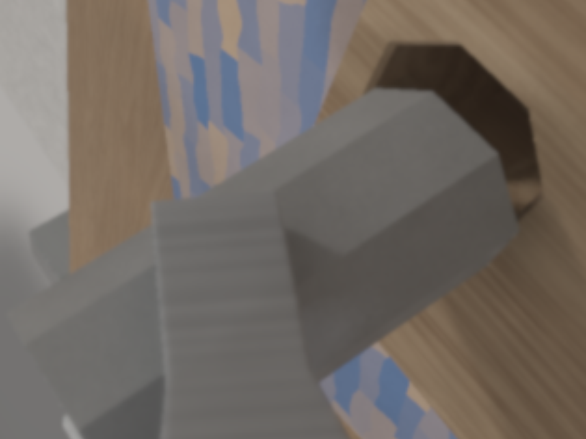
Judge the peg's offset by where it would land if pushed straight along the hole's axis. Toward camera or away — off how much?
2.8 mm away from the camera.
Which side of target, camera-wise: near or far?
Far.
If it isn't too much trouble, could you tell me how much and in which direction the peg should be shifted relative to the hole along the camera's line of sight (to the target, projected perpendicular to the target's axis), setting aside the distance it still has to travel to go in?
2.8 mm toward the camera
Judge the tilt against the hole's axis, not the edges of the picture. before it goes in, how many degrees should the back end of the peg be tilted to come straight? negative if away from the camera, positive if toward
+3°
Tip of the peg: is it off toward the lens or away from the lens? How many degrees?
Toward the lens, 3°
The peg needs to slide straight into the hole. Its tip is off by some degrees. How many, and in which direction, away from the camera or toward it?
3 degrees, toward the camera.
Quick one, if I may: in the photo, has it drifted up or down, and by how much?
Down, 3.8 mm
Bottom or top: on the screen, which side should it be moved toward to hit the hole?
top
